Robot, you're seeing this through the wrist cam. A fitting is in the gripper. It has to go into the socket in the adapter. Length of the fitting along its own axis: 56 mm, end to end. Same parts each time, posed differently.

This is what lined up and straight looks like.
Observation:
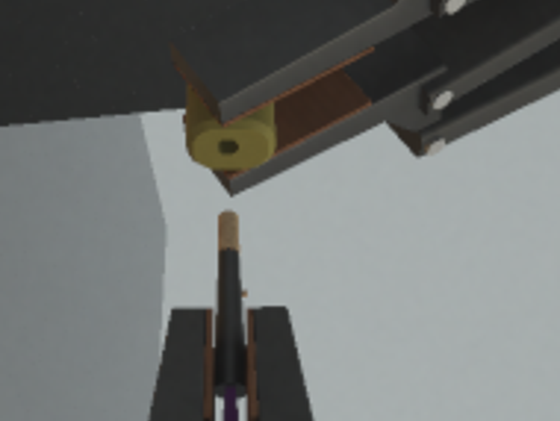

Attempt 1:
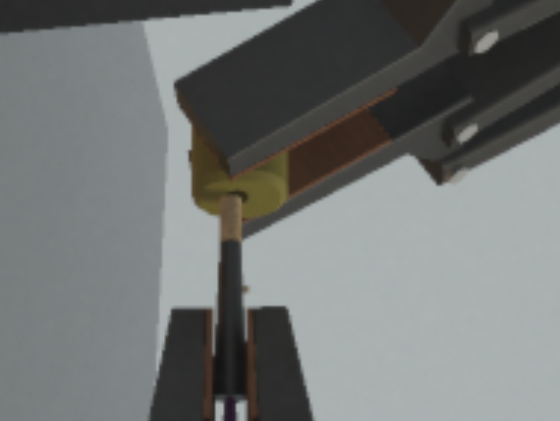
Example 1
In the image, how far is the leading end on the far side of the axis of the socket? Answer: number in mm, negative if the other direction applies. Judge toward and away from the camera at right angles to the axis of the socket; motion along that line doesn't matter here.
0
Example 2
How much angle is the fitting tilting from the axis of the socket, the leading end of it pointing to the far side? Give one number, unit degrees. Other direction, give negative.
-8
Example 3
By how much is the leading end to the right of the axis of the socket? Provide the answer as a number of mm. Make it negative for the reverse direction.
-1
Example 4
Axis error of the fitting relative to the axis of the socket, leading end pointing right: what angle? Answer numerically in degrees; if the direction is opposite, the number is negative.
0
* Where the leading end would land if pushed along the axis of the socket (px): (230, 197)

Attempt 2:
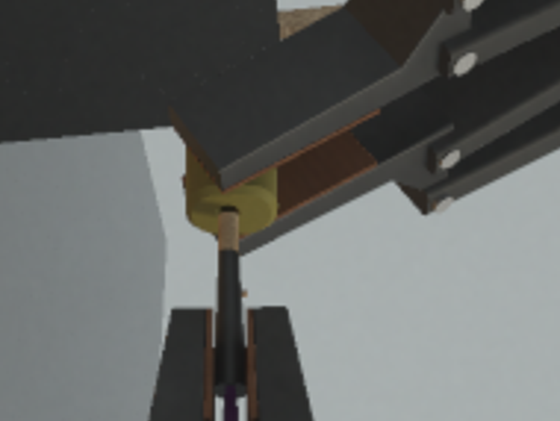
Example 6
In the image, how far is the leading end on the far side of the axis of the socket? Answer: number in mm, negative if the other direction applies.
0
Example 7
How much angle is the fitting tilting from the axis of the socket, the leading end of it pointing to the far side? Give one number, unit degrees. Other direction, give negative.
0
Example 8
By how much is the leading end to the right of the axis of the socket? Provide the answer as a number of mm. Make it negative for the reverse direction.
0
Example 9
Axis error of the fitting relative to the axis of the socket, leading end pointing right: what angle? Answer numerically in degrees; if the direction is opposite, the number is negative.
0
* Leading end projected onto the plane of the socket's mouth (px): (228, 212)
